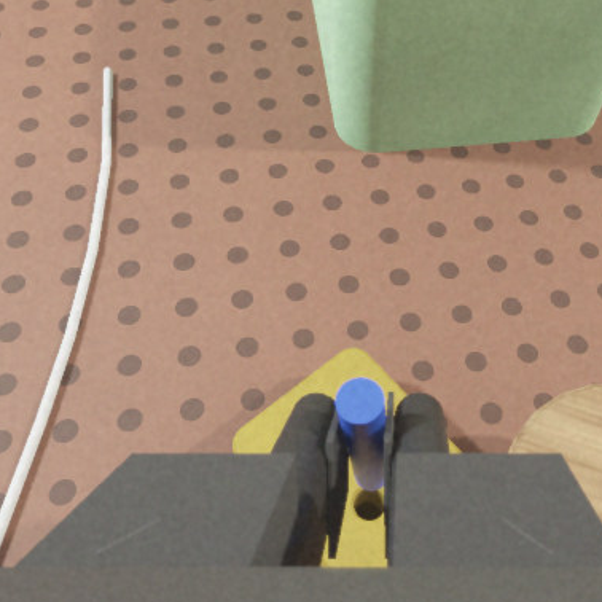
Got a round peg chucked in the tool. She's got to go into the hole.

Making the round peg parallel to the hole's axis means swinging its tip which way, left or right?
left
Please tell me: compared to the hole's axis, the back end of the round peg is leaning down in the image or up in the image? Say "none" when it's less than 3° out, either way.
none
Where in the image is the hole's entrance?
(369, 503)
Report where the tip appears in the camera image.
(372, 472)
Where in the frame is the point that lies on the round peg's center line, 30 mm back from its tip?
(363, 422)
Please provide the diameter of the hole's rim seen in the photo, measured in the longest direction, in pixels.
33 px
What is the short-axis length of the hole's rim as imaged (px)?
32 px
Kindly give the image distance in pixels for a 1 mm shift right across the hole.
4.3
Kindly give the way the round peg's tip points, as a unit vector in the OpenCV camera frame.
[0.00, 0.51, 0.86]
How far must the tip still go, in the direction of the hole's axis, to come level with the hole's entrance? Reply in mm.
Hard to tell from nearly end-on: roughly 13 to 30 mm. A side view would settle it.
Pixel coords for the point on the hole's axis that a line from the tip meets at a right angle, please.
(374, 477)
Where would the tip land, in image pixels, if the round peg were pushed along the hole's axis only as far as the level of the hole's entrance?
(368, 499)
